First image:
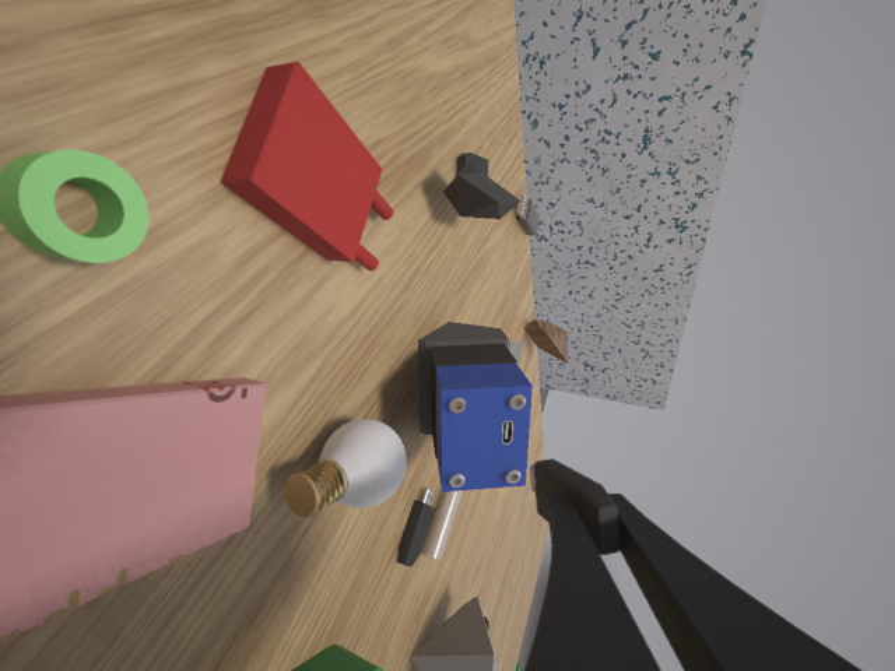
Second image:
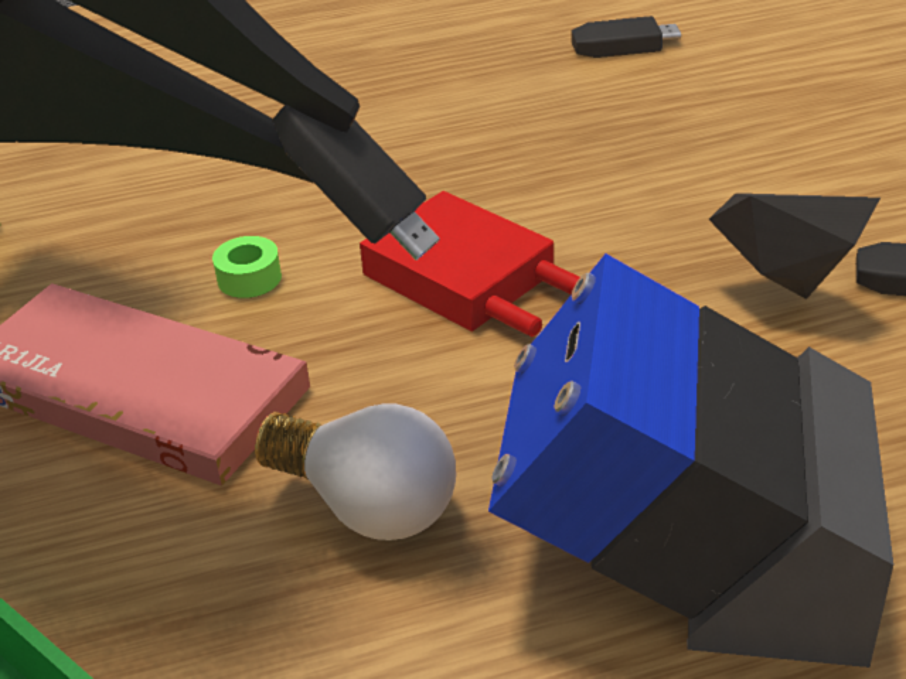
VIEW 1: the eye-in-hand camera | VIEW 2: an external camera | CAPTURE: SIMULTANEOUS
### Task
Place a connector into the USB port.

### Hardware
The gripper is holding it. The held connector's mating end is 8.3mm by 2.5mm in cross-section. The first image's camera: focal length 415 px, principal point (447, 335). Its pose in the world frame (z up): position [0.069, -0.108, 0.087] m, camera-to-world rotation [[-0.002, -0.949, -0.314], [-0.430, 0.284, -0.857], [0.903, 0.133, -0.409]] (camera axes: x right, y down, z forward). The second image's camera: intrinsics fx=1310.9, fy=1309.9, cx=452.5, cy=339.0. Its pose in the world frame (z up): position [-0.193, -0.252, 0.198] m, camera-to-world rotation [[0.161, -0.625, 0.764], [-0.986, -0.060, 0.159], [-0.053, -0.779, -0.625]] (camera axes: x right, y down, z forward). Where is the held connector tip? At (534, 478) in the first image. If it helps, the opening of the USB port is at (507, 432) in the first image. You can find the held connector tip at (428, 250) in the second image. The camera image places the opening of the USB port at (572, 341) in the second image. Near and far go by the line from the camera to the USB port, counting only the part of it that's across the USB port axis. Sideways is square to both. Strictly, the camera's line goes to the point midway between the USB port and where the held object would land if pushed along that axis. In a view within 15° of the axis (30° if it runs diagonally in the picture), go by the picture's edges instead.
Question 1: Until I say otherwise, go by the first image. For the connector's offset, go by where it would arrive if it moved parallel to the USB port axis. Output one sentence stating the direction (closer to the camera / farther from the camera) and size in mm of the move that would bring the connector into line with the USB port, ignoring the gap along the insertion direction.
Move it 3.0 mm farther from the camera.

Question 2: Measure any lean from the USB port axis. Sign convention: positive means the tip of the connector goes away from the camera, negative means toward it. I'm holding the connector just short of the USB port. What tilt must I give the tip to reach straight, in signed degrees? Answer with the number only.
-14

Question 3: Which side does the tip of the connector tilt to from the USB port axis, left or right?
Left

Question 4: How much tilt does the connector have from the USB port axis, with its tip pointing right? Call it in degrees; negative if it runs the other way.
-15

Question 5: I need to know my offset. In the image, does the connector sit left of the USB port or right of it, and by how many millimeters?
Right of it, 1.4 mm

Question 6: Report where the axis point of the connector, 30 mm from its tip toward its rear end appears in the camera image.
(595, 520)

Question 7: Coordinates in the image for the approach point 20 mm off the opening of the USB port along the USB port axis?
(523, 466)

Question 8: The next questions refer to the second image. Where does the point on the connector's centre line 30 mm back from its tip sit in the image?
(311, 125)

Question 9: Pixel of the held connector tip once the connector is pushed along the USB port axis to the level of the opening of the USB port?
(574, 330)

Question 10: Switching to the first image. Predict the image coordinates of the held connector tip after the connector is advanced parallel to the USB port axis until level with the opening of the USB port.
(507, 424)
